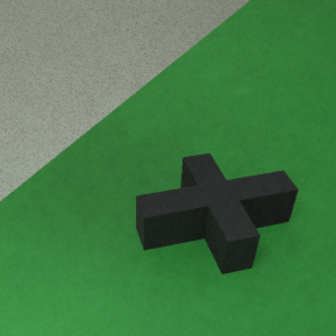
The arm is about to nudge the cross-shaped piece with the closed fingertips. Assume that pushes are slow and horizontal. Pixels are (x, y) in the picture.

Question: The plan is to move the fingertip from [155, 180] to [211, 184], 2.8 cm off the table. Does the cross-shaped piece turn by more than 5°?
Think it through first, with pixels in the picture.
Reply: In the picture, it goes mostly right.
The center of mass is at [215, 209]. Projected to the push's height, it's at [217, 199].
The push's line passes above the center of mass.
Pushing right, above the center of mass, turns it clockwise.
Answer: Yes
